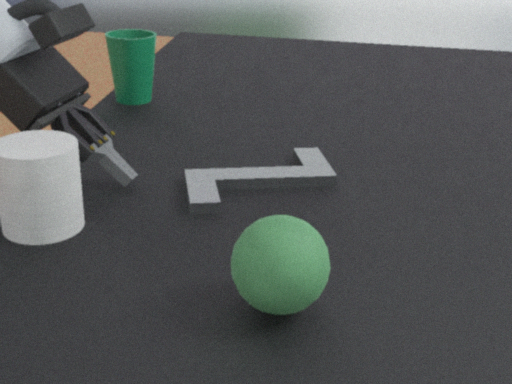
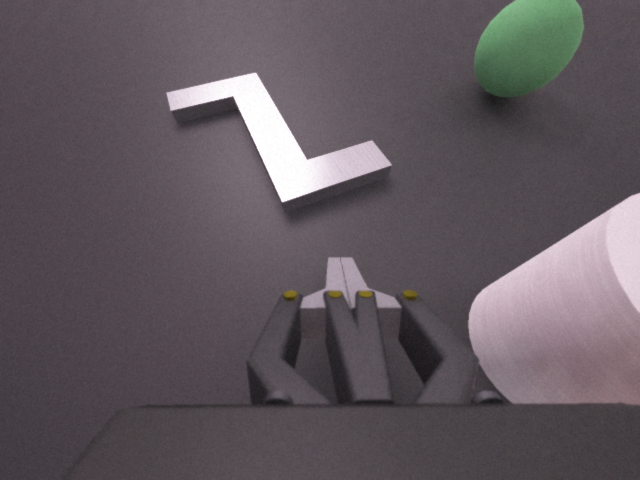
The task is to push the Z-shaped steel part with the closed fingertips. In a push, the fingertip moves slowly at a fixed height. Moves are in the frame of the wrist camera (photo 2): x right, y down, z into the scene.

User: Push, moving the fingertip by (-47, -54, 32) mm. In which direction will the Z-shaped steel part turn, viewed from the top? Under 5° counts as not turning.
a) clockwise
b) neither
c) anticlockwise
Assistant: a
